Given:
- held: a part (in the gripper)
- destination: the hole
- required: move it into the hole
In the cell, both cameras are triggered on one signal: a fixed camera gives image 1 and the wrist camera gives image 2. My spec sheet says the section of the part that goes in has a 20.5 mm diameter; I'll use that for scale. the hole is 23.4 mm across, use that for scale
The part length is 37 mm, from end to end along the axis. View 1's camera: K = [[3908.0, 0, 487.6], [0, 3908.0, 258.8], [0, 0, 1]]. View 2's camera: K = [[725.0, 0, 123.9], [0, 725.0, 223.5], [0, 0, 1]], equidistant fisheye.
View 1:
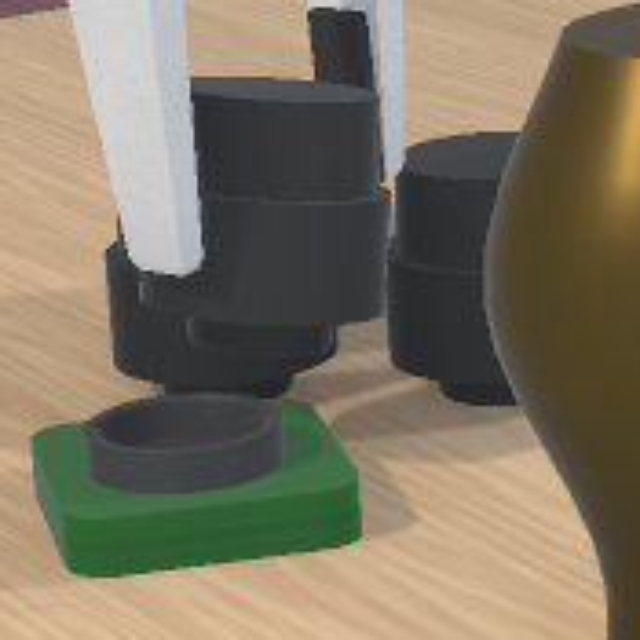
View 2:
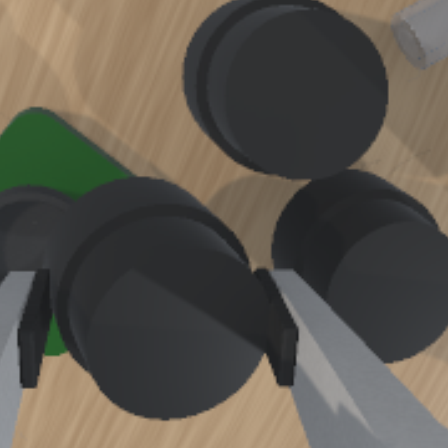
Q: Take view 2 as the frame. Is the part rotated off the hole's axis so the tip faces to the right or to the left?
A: Left

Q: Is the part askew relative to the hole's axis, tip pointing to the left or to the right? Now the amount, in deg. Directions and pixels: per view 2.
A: 9° left

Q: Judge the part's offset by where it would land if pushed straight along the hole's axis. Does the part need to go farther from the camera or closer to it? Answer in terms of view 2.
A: Farther from the camera, by 2 mm.

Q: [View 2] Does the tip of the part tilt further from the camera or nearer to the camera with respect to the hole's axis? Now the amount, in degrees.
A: 1° nearer

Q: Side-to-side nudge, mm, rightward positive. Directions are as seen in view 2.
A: -19 mm

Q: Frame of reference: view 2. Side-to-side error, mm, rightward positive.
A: 19 mm

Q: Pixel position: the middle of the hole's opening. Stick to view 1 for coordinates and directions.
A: (183, 421)

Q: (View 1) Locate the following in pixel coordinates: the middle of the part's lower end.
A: (259, 345)

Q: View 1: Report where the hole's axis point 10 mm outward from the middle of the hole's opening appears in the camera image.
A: (178, 352)

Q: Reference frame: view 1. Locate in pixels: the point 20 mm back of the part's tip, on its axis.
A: (267, 207)

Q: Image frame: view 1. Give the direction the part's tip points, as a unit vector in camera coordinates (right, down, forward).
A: [-0.07, 0.99, 0.15]

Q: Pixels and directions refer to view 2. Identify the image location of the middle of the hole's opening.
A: (30, 256)

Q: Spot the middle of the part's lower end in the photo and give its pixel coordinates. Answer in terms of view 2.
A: (126, 254)

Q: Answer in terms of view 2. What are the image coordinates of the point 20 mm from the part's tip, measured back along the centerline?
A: (153, 294)

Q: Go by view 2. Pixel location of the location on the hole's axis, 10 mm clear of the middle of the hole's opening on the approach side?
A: (27, 274)

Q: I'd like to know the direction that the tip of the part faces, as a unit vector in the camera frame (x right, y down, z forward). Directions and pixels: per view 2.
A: [-0.23, -0.32, 0.92]

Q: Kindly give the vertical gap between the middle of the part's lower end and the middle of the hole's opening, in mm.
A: 6

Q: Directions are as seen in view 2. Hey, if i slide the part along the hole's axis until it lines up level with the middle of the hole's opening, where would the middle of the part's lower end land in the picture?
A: (124, 244)

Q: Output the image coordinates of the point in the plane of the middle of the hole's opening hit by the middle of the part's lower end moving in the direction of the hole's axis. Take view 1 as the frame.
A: (262, 382)

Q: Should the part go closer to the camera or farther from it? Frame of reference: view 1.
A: Closer

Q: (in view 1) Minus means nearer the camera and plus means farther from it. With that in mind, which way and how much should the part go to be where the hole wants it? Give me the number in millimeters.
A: -16 mm

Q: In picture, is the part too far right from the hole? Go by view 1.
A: Yes
